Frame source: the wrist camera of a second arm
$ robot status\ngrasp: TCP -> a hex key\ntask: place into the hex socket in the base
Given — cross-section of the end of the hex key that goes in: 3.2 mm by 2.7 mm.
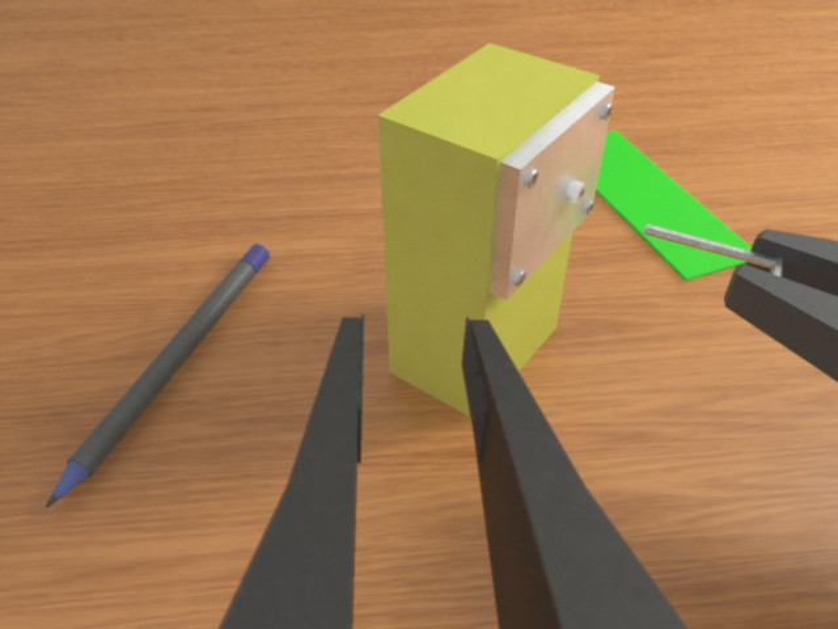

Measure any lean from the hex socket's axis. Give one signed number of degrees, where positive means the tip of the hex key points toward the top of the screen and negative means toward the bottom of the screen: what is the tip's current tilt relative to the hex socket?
-6
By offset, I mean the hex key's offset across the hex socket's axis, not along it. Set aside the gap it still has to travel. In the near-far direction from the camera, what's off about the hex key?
It's too far from the camera.
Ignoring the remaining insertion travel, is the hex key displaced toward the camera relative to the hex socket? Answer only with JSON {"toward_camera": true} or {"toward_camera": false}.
{"toward_camera": false}
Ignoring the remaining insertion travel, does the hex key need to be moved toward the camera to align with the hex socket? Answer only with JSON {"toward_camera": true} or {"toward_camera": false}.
{"toward_camera": true}
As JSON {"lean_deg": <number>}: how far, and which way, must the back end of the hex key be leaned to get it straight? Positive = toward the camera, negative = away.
{"lean_deg": 10}
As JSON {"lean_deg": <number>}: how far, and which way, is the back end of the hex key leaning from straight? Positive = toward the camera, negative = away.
{"lean_deg": -10}
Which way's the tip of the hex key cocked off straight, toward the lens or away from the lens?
Toward
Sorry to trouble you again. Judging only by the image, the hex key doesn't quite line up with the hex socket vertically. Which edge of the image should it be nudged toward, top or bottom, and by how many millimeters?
Top, 3 mm
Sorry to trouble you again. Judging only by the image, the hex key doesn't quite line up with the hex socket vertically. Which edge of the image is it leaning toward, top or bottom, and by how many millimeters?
Bottom, 3 mm
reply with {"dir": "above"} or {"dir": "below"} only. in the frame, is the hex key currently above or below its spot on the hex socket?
{"dir": "below"}
